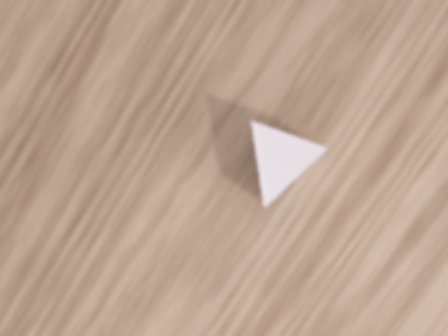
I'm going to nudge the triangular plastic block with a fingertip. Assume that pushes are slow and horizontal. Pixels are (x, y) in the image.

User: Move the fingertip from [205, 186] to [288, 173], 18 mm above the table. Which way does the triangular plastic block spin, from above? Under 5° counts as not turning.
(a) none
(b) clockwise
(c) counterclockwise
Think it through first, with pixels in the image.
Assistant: In the image, it goes mostly right.
The center of mass is at [279, 159].
The push's line passes below the center of mass.
Pushing right, below the center of mass, turns it counterclockwise.
Answer: c
